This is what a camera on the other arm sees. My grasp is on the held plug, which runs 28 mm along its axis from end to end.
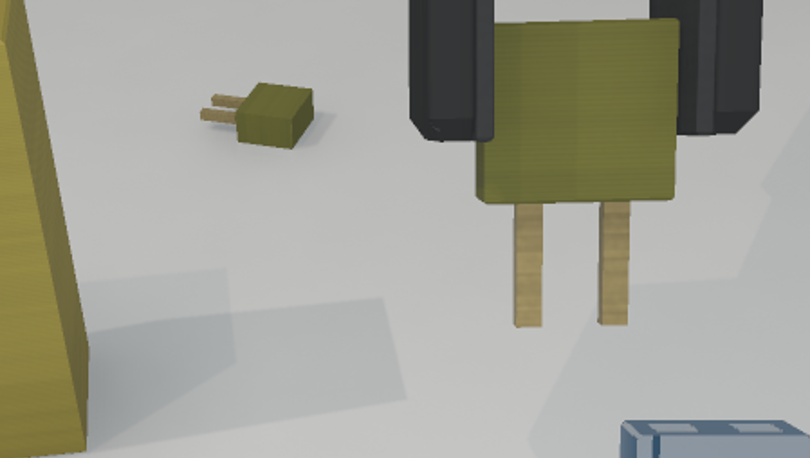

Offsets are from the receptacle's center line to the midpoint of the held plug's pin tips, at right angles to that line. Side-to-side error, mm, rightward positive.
-14 mm
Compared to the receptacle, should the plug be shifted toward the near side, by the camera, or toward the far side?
Toward the far side, 4 mm.
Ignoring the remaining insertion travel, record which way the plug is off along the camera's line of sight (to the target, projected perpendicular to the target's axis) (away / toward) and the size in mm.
Toward, 4 mm
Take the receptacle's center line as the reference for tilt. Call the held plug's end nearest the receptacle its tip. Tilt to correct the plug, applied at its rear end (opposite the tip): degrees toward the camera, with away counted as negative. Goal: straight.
-2°
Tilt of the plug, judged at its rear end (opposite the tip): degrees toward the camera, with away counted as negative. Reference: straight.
2°
